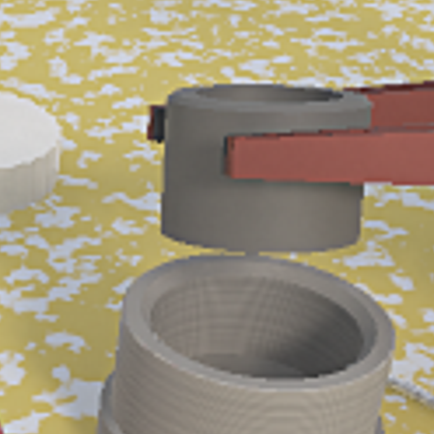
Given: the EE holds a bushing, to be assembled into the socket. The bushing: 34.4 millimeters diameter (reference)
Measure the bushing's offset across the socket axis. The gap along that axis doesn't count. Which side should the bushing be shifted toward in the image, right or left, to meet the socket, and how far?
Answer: Right, 2 mm
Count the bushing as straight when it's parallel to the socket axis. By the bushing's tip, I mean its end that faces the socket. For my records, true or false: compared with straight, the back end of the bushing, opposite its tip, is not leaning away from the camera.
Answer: False
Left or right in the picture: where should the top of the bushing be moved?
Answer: Right
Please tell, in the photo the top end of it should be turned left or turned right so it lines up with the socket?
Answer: right
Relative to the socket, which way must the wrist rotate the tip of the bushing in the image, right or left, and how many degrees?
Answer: Left, 6 degrees
